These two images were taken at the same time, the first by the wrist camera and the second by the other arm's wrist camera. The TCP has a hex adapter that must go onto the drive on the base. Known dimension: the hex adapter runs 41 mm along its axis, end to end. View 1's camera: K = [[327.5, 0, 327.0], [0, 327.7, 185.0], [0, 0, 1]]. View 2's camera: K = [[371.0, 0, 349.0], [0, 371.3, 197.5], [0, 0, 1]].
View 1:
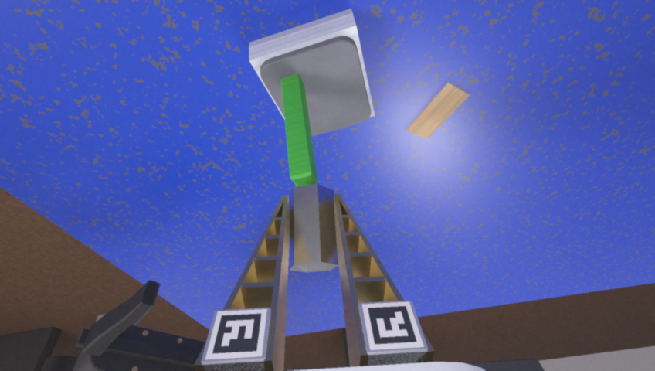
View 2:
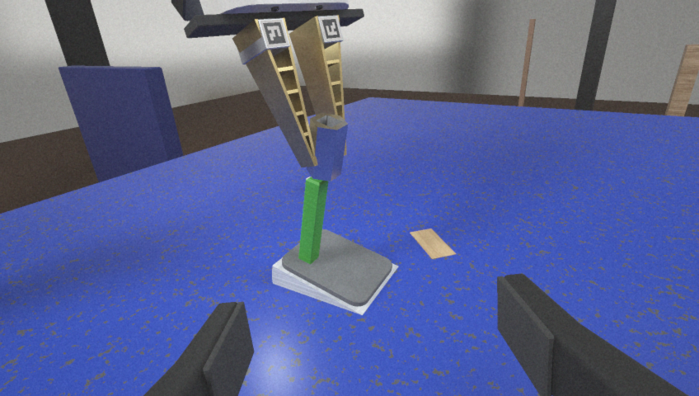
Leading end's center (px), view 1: (310, 193)
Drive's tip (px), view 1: (304, 181)
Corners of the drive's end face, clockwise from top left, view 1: (292, 179), (310, 175), (316, 183), (298, 188)
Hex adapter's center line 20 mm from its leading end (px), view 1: (312, 227)
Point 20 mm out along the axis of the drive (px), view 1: (308, 214)
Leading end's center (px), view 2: (323, 171)
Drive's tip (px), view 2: (317, 178)
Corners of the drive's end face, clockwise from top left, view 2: (307, 178), (315, 173), (327, 178), (319, 183)
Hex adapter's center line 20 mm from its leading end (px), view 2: (326, 148)
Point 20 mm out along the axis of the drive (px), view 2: (320, 153)
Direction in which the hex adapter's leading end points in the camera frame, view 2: [-0.13, 0.79, 0.60]
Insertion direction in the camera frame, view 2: [-0.14, 0.85, 0.51]
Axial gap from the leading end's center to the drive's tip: 5.9 mm
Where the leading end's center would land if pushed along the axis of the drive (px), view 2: (322, 179)
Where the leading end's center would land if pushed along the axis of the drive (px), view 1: (309, 183)
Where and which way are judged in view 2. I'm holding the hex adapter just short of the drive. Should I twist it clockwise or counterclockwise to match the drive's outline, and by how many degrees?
Counterclockwise, 2.7 degrees.
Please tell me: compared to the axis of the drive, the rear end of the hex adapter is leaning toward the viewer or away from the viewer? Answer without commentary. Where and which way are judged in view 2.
Toward
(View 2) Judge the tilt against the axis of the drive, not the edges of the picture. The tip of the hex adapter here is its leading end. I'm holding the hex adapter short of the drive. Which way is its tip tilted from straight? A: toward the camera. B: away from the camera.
B
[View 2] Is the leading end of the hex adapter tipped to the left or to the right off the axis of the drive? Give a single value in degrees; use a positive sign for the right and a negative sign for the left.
0.7
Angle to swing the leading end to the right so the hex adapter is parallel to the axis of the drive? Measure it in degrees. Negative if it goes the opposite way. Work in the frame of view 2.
-0.7
